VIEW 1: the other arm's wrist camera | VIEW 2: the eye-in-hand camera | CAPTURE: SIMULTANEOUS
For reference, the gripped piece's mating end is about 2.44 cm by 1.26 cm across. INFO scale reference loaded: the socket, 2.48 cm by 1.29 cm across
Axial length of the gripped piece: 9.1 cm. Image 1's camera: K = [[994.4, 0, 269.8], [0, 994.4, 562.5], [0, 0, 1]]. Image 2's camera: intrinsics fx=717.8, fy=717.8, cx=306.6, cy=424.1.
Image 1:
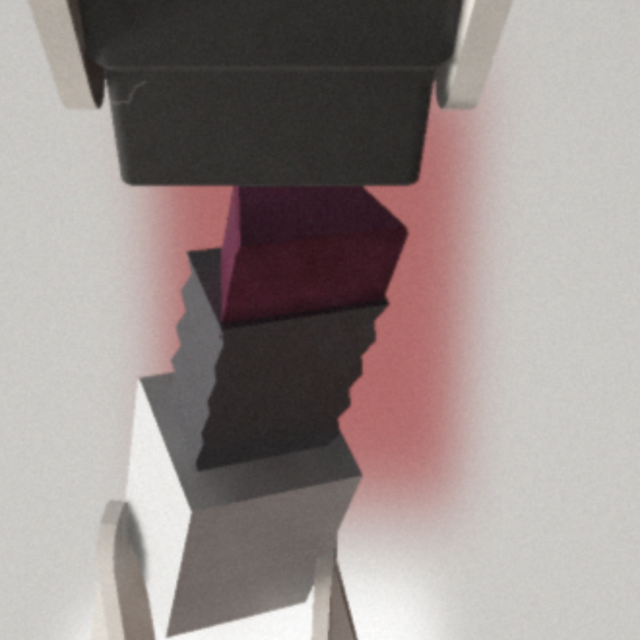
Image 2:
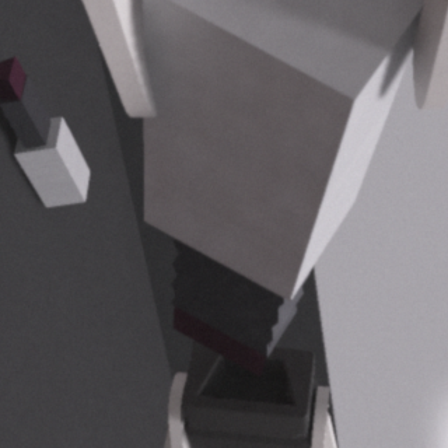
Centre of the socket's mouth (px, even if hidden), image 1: (270,129)
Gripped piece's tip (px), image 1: (308,203)
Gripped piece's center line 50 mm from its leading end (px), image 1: (246,440)
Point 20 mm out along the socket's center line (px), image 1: (270,264)
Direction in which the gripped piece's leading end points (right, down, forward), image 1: [0.18, -0.51, -0.84]
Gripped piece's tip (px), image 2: (229,335)
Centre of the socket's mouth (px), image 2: (249,377)
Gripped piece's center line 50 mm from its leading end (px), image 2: (256,196)
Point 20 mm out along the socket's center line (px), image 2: (244,337)
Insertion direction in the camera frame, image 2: [-0.02, 0.42, 0.91]
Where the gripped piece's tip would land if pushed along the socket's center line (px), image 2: (233,362)
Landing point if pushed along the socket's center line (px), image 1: (312,108)
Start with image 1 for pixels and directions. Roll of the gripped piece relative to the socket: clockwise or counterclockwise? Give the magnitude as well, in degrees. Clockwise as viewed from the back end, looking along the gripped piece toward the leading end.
Clockwise, 21 degrees
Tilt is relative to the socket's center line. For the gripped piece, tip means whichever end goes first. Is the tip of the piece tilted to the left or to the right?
The tip is tilted to the right.
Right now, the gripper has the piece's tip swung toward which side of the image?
Right
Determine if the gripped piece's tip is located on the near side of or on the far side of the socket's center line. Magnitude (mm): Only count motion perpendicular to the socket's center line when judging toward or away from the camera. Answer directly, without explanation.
Far side, 4.1 mm
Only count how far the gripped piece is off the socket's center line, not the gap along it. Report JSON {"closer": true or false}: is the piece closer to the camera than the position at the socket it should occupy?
{"closer": false}
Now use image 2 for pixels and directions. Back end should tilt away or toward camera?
away
